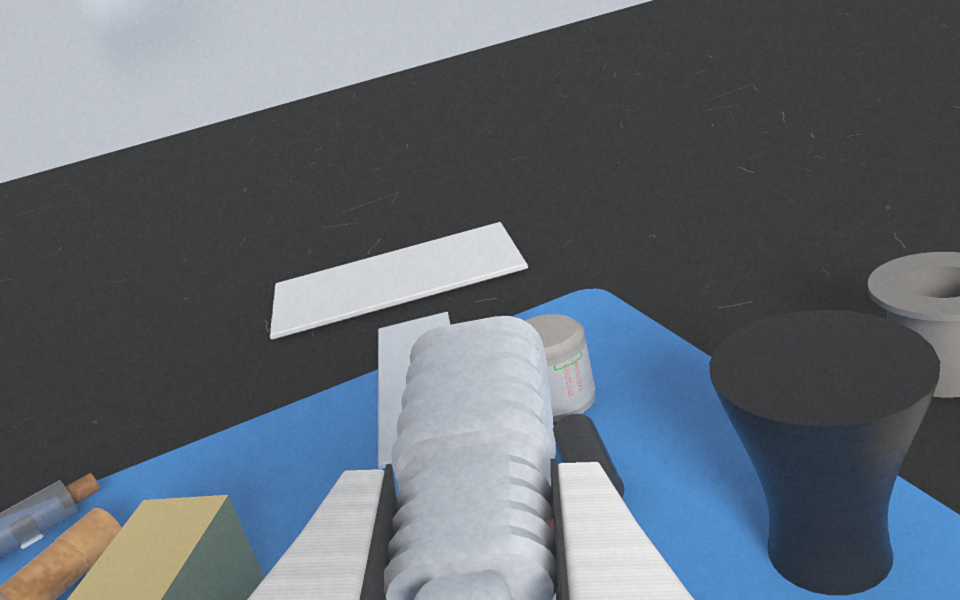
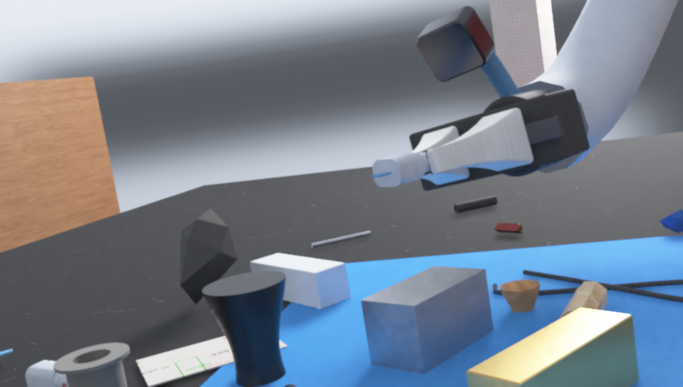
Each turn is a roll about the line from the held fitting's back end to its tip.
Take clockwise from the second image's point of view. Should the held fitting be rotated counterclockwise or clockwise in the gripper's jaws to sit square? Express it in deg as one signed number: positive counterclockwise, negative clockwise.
9

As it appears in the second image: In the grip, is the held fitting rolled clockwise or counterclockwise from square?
clockwise
